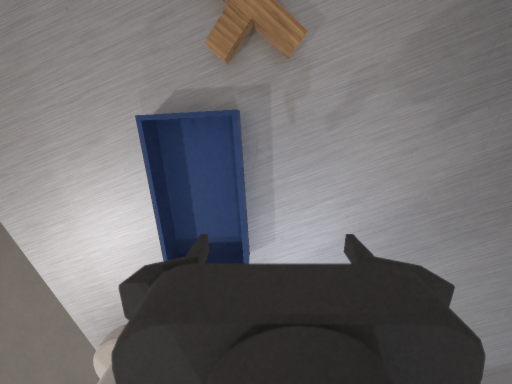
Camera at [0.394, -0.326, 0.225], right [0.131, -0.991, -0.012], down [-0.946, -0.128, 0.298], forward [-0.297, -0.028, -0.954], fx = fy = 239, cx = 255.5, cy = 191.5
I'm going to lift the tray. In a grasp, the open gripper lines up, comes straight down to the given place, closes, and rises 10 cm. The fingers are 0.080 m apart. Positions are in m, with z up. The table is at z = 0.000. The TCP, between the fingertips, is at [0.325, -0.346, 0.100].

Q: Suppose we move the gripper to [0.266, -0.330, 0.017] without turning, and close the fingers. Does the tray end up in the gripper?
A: Yes.

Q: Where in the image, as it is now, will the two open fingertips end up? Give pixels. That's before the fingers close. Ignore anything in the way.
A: [205, 251] and [285, 251]

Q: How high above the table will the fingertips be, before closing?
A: 0.017 m

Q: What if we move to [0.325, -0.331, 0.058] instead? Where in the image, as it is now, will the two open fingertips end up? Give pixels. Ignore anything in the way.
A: [200, 213] and [306, 212]

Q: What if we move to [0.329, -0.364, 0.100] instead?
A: [239, 241] and [376, 241]

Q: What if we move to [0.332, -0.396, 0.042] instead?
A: [284, 208] and [382, 207]

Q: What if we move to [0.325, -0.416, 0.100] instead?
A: [324, 257] and [459, 257]

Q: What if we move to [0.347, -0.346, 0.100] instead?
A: [211, 208] and [354, 208]

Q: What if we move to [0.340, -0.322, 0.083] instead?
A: [177, 204] and [303, 204]

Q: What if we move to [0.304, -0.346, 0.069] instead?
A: [214, 247] and [323, 247]

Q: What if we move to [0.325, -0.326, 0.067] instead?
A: [190, 217] and [301, 217]
